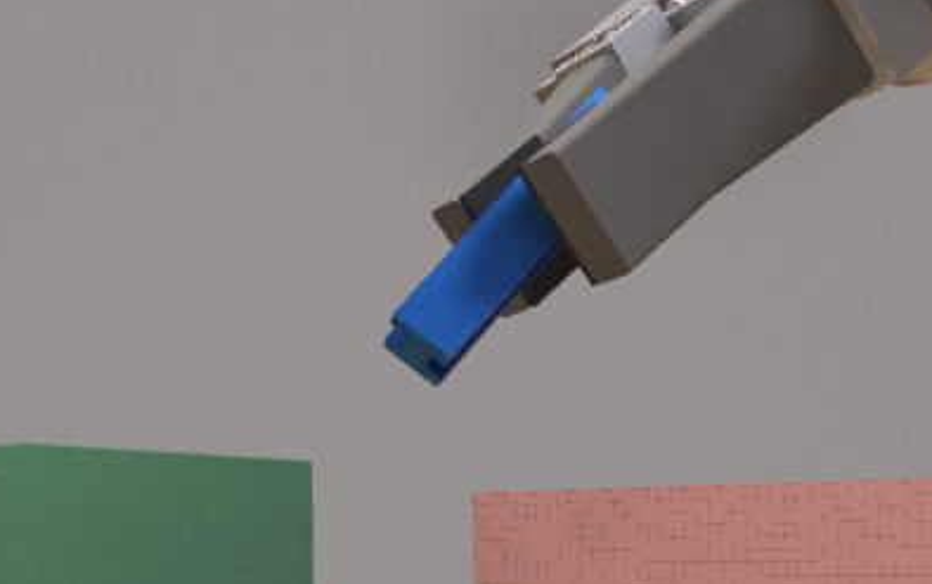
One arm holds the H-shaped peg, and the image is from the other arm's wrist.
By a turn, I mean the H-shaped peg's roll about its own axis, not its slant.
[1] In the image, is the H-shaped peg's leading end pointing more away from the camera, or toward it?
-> Toward
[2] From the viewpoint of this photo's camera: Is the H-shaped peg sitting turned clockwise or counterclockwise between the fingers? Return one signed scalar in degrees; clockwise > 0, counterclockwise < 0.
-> -26
